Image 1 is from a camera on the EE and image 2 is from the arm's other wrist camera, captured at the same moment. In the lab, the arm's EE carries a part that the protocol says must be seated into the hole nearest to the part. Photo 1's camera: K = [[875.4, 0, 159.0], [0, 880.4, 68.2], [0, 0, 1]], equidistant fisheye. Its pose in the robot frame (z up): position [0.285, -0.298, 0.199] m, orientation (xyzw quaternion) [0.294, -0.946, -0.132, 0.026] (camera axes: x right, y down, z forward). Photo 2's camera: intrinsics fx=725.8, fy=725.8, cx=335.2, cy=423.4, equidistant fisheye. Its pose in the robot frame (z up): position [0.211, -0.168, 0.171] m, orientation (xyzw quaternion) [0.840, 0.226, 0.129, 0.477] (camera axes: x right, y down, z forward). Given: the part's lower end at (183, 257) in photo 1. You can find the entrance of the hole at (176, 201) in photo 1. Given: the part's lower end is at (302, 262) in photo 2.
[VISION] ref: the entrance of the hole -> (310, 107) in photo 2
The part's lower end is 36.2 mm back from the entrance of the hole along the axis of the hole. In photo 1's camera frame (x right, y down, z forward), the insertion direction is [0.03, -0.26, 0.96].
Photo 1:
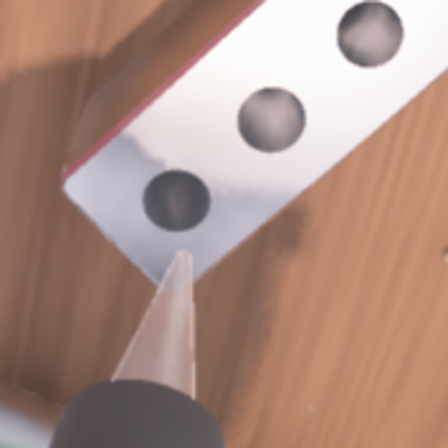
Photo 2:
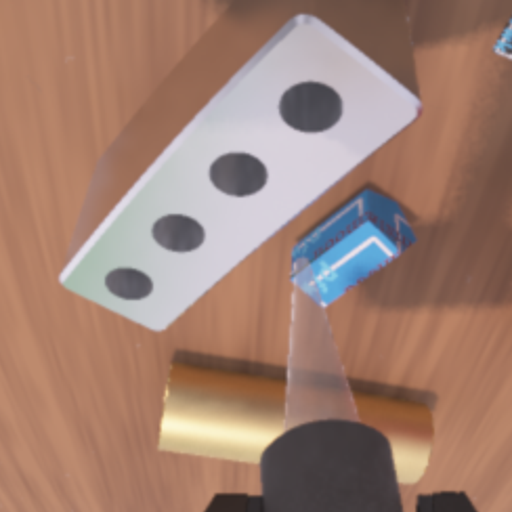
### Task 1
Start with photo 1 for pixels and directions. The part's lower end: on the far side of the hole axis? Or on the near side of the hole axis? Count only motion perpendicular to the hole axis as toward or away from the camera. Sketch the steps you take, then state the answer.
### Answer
Photo 1: tip at (183, 257), hole at (176, 201)
Photo 2: tip at (302, 262), hole at (310, 107)
Let g be the gap along the axis, d the offset away from photo 1's camera, and s the offset to the right in photo 1
s ≈ 1.4 mm
In photo 1 it looks 8.2 mm out along the axis: 0.41 g + 0.91 d - 0.01 s = 8.2
In photo 2 it looks 26.4 mm out along the axis: 0.56 g - 0.82 d + 0.1 s = 26.4
Solving: g = 36.2 mm, d = -7.3 mm
So: Near side
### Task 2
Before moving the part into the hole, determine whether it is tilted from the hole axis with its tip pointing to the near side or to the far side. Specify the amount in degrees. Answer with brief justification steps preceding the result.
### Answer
If it were straight, the part would be seen about 28° from end-on
It's seen about 32° from end-on
Its back end leans 32 - 28 = 4° to the far side, so its tip points to the near side
So: Near side, 4 degrees
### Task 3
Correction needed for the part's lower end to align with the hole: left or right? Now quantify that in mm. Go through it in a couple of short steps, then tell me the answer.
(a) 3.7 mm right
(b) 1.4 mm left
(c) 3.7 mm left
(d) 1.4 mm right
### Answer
Tip at (183, 257), hole at (176, 201)
Gap along the axis ≈ 36.2 mm
Pushed straight in, it lands at (184, 165)
Its miss has a component of 7.4 px right
Scale that way ≈ 5.39 px/mm
Offset = 7.4 / 5.39 = 1.4 mm
So: b
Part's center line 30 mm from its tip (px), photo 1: (153, 388)
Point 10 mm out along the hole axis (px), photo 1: (175, 224)
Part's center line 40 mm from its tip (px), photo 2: (326, 461)
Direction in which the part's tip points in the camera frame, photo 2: [-0.11, -0.82, 0.57]
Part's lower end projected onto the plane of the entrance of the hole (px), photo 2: (307, 136)
